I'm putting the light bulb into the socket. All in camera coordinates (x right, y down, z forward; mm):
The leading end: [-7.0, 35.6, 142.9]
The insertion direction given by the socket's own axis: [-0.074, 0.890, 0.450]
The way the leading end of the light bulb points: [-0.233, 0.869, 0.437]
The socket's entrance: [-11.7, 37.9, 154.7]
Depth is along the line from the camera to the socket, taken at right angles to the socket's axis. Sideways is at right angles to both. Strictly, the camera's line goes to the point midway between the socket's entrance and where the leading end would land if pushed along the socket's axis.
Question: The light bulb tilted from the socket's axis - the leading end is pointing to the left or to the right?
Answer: Left
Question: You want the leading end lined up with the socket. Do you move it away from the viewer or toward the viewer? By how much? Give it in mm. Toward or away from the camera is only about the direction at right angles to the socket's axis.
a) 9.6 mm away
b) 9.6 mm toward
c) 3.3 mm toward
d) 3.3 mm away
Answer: a
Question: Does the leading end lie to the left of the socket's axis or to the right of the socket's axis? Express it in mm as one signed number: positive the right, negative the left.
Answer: 4.0
